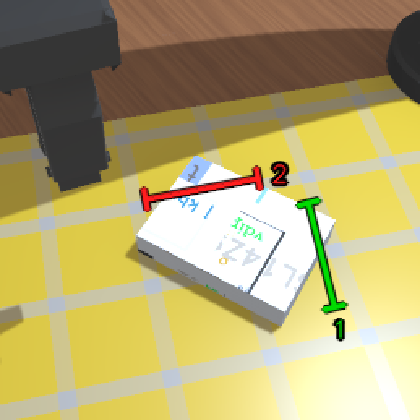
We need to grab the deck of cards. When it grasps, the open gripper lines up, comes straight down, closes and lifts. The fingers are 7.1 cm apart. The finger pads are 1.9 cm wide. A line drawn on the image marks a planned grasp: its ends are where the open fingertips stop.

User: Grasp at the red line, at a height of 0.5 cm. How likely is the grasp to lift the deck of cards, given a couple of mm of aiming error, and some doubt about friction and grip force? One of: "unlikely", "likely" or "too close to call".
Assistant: unlikely
